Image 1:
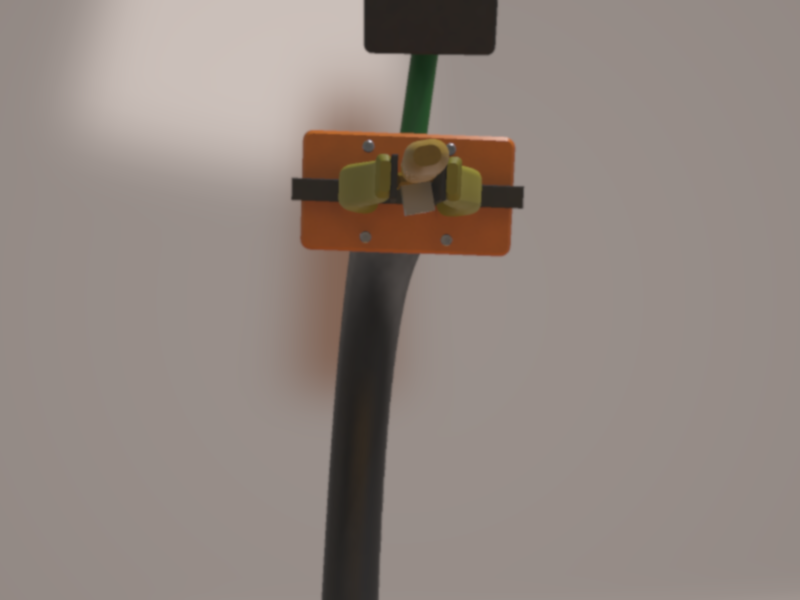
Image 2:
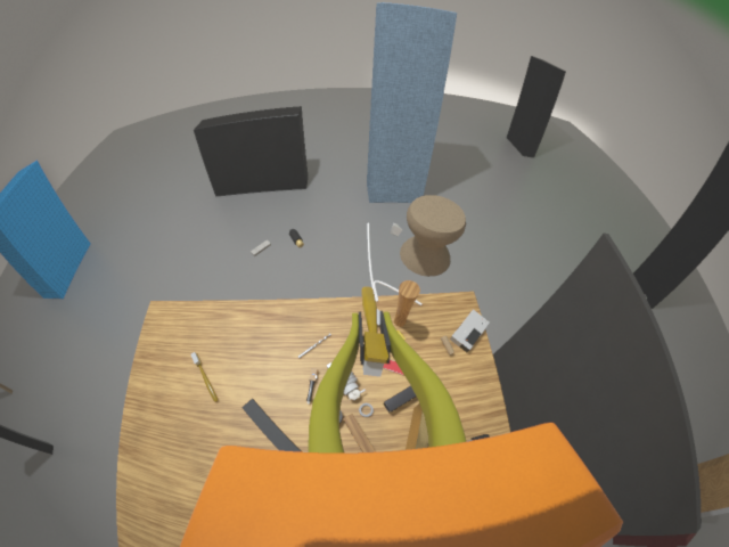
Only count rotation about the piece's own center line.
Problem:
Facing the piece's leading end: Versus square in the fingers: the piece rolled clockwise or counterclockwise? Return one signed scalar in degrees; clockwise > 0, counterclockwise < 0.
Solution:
-12
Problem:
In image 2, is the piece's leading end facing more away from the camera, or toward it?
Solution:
Away
